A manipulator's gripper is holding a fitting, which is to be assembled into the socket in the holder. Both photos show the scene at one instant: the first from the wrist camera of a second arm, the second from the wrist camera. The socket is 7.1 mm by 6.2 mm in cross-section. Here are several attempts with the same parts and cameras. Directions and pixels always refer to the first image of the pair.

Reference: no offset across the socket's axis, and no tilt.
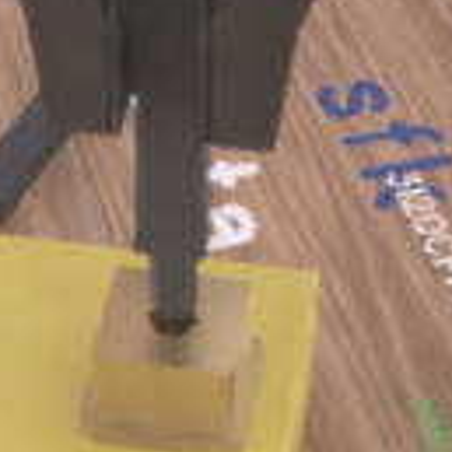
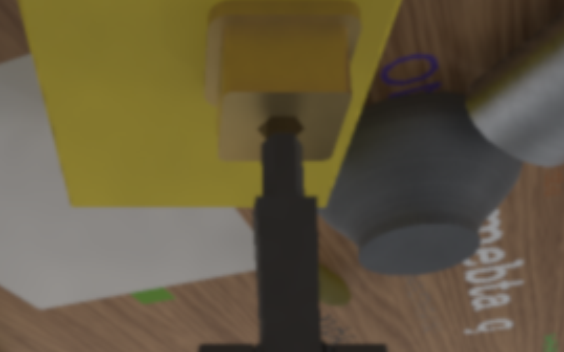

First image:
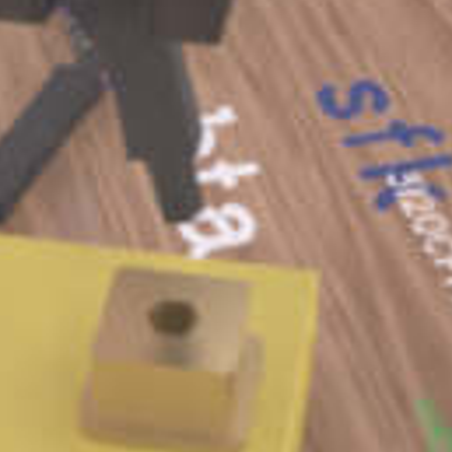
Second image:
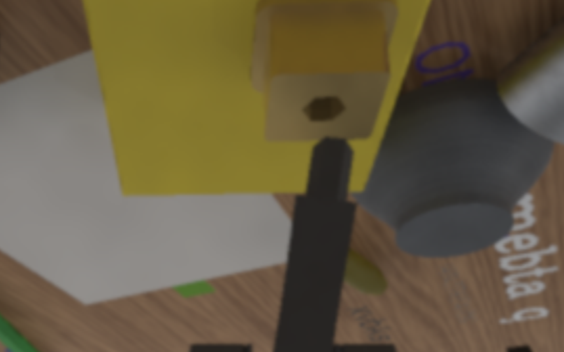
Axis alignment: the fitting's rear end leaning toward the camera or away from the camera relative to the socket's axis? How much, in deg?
2° away
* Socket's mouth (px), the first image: [173, 317]
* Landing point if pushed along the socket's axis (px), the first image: [181, 281]
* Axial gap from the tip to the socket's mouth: 11.8 mm

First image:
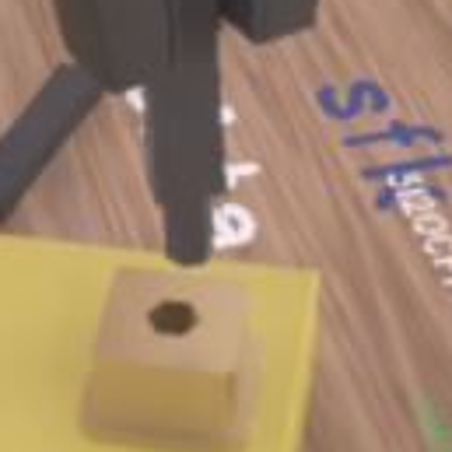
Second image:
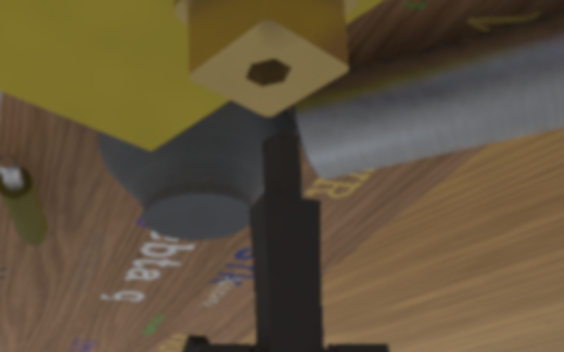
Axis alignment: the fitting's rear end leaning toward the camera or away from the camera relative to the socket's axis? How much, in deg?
3° away
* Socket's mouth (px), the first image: [173, 317]
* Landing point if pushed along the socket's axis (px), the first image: [189, 318]
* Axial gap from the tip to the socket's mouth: 10.9 mm

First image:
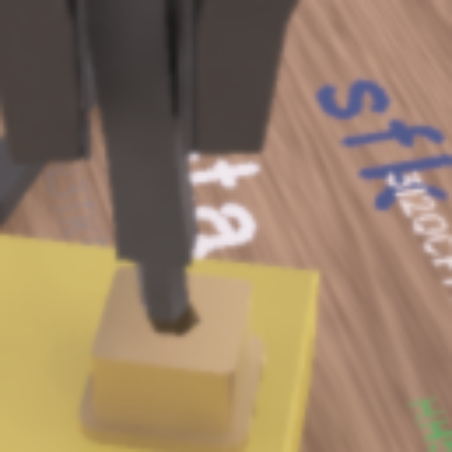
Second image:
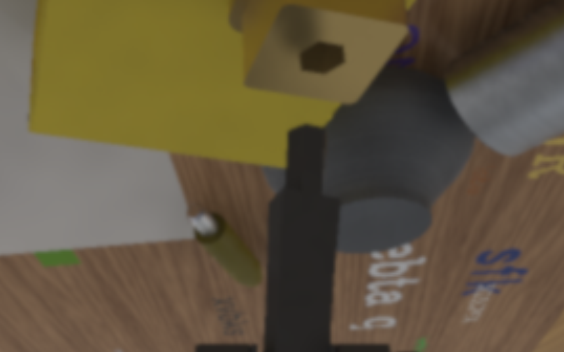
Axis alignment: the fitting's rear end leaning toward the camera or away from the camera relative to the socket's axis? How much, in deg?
6° toward
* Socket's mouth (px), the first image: [173, 317]
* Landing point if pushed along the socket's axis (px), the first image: [165, 351]
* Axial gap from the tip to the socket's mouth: 8.1 mm

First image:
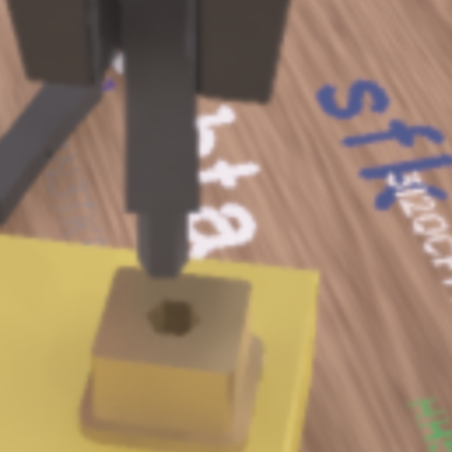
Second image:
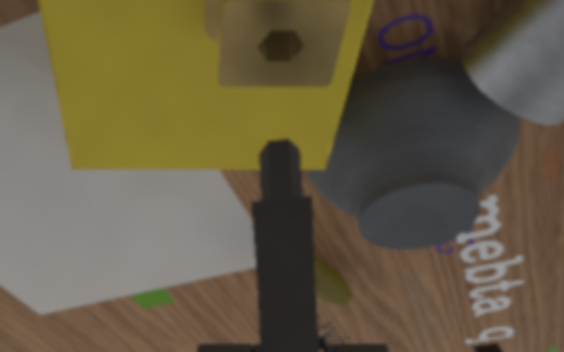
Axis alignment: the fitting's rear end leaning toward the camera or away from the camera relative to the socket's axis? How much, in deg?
2° toward
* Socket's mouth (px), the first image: [173, 317]
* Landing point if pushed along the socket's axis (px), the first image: [163, 349]
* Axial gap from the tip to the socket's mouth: 14.4 mm
